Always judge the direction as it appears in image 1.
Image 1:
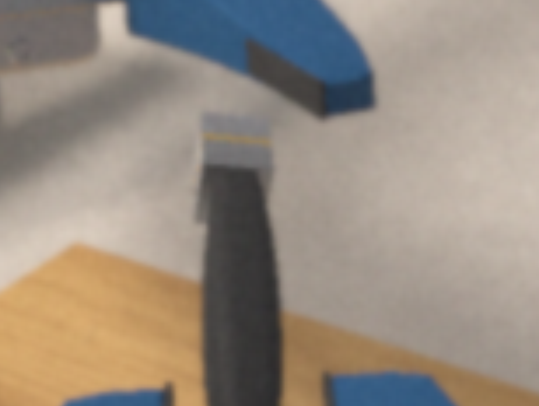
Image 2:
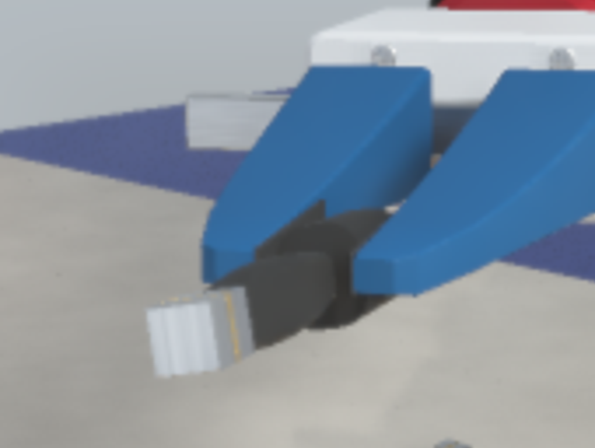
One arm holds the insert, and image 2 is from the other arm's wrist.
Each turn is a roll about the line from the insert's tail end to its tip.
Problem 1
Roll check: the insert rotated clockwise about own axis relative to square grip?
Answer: Yes
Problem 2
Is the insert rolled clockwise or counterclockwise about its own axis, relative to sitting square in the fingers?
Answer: Clockwise
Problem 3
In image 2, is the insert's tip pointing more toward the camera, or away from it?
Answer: Toward
